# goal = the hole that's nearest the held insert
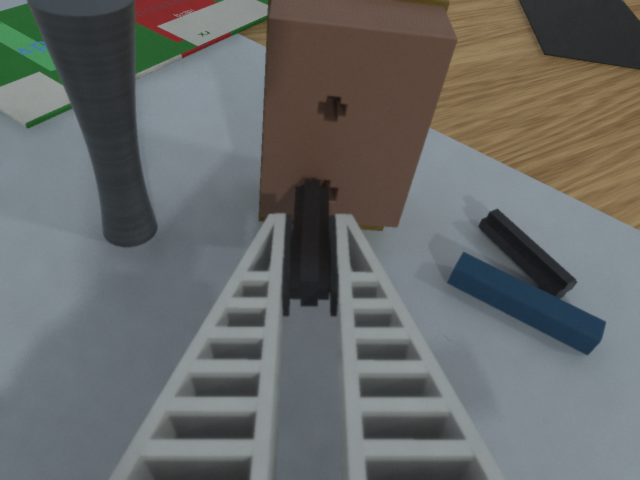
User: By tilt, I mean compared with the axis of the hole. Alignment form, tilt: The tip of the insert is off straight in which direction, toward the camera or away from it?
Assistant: The tip is off straight by 2° away from the camera.
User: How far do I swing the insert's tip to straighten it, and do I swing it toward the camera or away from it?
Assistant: 2°, toward the camera
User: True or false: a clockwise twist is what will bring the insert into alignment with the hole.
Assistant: True
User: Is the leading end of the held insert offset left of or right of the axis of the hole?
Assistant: Left
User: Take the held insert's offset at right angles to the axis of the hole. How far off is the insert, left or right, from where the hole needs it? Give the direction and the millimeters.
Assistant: 1.8 mm left
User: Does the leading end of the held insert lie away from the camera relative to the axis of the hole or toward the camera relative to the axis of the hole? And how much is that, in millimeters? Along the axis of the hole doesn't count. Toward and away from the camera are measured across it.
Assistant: Toward, 2.5 mm
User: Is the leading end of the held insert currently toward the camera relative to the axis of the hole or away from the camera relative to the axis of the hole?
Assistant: Toward
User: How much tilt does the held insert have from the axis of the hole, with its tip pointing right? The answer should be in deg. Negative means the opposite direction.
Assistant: +1
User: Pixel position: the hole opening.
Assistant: (319, 193)
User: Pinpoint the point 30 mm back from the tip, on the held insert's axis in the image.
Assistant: (309, 281)
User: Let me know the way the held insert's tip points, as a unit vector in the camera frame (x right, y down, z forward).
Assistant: [0.01, -0.70, 0.71]
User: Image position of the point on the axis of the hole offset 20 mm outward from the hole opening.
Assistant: (319, 250)
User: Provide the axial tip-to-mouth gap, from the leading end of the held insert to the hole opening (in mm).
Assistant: 2.3 mm
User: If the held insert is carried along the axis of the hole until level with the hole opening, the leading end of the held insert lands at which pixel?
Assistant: (312, 186)
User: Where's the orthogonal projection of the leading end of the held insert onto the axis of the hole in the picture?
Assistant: (319, 199)
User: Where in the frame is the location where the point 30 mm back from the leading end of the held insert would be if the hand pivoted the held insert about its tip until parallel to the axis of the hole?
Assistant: (311, 284)
